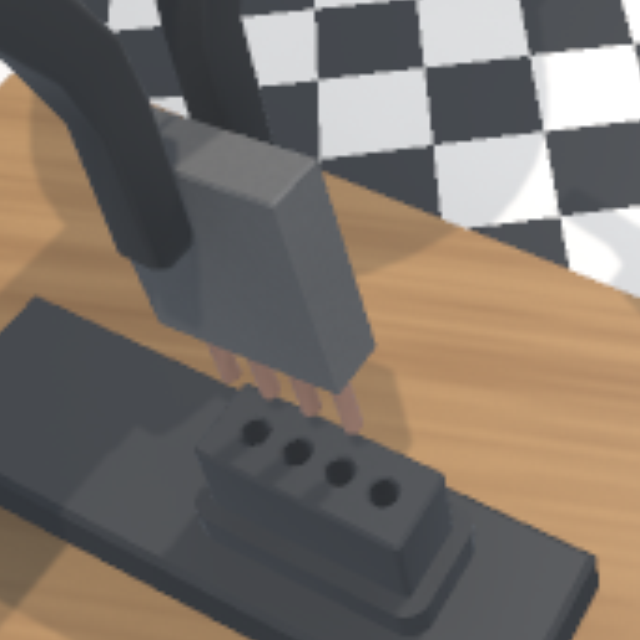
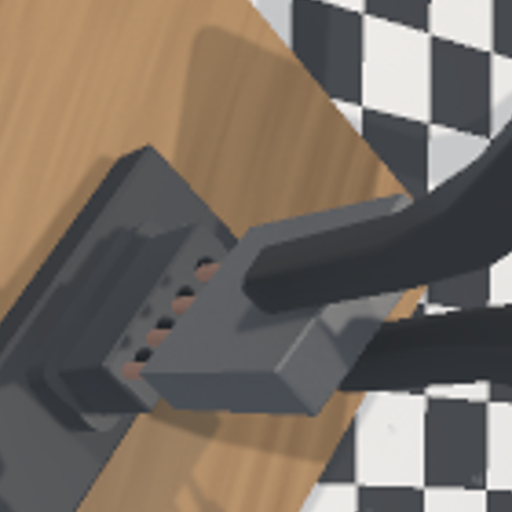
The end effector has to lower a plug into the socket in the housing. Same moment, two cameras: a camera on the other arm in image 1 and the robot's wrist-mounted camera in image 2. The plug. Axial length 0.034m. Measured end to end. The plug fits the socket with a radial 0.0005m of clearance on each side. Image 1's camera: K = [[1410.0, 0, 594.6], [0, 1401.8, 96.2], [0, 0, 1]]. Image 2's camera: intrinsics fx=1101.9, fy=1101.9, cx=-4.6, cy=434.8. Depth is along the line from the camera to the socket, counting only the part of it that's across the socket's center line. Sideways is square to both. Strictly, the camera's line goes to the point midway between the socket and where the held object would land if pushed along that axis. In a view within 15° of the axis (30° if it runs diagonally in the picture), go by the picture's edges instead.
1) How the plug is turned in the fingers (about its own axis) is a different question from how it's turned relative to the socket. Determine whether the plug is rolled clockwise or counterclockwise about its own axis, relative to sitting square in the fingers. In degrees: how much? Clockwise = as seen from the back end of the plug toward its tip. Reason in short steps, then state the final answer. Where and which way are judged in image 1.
Across its tip, its midline runs from (285, 407) to (297, 391)
Square in the fingers, that would run from (285, 407) to (297, 391)
So it's rolled about 0°
Answer: 0°
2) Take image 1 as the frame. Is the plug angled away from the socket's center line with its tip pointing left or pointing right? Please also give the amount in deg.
Right, 3°
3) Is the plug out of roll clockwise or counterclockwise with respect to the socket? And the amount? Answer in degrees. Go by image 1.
Clockwise, 1°
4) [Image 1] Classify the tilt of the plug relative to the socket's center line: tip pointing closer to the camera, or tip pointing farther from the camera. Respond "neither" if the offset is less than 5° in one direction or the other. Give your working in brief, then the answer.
Tip at (291, 399)
30 mm back along its center line: (207, 185)
If it were straight, that would be at (234, 207)
The difference has a component of 30.6 px farther from the camera
At about 8.72 px/mm, that's 30.6 / 8.72 = 3.5 mm
Its back end leans asin(3.5 / 30) = 7° that way, so its tip points closer to the camera
Answer: Closer
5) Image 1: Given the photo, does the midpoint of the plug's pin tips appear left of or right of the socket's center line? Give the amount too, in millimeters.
Left, 0.8 mm
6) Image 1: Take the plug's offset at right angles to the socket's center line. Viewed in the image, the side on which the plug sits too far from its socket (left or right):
Left
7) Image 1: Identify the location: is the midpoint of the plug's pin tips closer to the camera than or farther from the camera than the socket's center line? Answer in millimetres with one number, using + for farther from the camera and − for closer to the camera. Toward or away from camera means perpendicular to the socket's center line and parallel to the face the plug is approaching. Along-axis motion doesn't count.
5.0
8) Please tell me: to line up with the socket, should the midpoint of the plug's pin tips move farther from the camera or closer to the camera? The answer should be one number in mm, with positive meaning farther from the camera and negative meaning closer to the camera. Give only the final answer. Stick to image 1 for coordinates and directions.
-5.0
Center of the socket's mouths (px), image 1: (317, 461)
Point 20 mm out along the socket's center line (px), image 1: (284, 347)
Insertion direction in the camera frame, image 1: [0.00, 0.69, 0.72]
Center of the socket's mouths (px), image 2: (176, 315)
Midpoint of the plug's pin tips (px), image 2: (166, 322)
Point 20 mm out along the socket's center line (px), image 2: (289, 292)
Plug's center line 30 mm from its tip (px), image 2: (330, 306)
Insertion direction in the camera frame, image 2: [-0.46, 0.03, 0.89]
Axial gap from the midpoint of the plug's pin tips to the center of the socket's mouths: 4.4 mm
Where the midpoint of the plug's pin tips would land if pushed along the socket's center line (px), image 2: (145, 326)
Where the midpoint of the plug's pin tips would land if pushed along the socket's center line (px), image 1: (298, 422)
